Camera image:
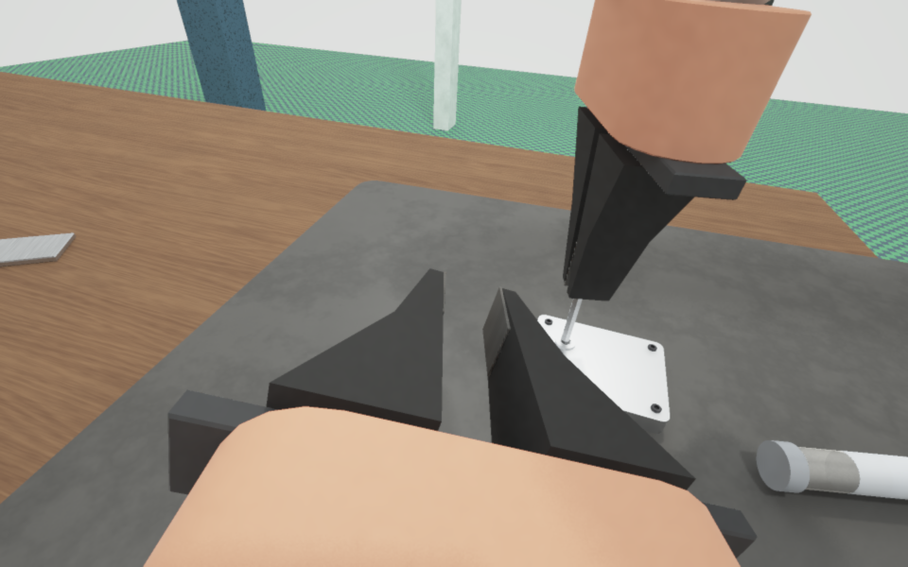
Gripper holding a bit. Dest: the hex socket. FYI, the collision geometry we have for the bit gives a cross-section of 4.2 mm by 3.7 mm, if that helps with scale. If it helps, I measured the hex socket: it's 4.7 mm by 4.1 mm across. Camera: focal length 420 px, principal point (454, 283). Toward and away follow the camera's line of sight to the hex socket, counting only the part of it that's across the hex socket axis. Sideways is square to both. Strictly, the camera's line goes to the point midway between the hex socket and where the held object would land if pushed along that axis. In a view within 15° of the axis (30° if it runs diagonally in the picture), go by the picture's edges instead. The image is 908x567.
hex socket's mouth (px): (565, 341)
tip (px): (565, 339)
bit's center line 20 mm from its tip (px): (575, 306)
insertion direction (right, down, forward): [-0.05, 0.80, 0.60]
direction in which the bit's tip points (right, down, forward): [-0.08, 0.82, 0.57]
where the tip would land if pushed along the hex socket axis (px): (564, 342)

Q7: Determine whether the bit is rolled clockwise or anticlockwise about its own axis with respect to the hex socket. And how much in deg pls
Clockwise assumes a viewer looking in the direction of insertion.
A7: Hard to tell from this view: somewhere between 28° clockwise and 13° anticlockwise. A closer look or another angle would help.

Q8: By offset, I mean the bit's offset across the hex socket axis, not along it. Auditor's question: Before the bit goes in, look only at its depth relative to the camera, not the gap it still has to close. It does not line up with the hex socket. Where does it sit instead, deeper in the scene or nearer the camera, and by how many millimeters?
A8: Nearer the camera, 1.7 mm

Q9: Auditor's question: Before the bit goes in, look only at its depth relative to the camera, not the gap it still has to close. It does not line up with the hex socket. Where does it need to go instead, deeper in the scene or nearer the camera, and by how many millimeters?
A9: Deeper in the scene, 1.7 mm
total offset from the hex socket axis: 1.8 mm
